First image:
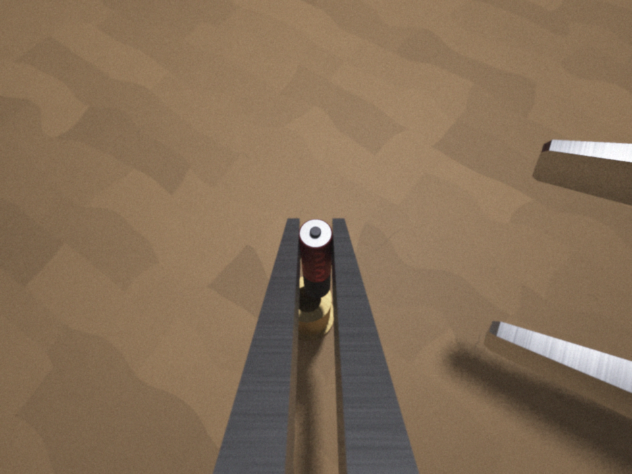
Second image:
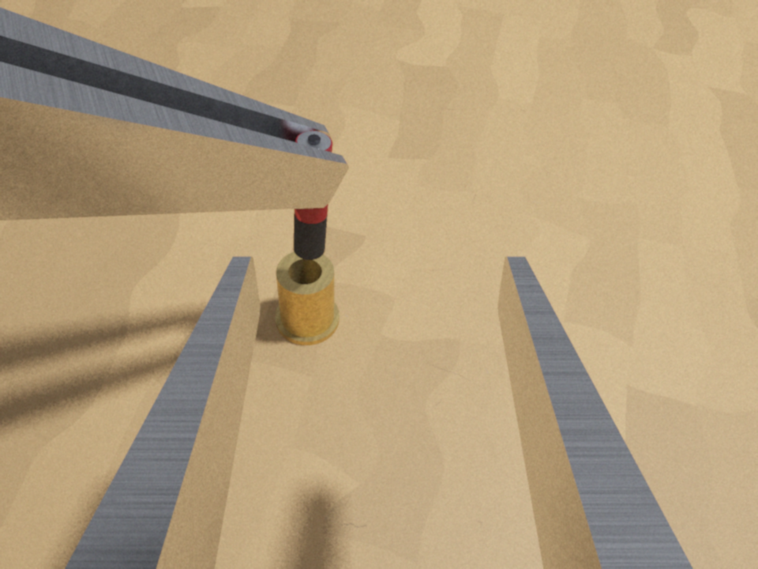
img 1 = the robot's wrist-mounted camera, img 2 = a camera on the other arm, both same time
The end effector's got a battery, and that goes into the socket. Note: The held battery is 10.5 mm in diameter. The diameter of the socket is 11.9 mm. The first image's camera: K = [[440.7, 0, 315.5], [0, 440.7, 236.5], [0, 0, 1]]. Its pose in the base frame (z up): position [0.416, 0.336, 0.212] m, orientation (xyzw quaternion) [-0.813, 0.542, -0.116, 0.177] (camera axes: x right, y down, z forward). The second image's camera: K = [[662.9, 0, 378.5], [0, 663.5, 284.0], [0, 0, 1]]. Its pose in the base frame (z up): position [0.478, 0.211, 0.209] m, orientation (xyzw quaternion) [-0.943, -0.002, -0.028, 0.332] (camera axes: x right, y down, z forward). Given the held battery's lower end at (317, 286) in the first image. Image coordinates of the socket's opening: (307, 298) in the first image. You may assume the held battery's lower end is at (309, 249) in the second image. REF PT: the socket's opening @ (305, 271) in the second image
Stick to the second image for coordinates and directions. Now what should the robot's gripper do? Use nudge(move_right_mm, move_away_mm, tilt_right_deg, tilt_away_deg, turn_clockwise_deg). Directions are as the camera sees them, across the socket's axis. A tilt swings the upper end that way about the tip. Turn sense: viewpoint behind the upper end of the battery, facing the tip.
nudge(-1.7, 3.8, -3, -2, 0)
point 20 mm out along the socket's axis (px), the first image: (306, 284)
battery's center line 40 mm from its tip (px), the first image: (315, 239)
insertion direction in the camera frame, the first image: [0.00, 0.41, 0.91]
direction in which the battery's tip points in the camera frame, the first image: [0.01, 0.47, 0.88]
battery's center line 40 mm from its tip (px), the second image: (313, 152)
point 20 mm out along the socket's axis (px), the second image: (303, 232)
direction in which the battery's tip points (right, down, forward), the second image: [-0.11, 0.65, 0.75]
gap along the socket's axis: 15.9 mm
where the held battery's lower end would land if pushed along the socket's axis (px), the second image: (310, 279)
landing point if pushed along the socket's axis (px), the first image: (317, 297)
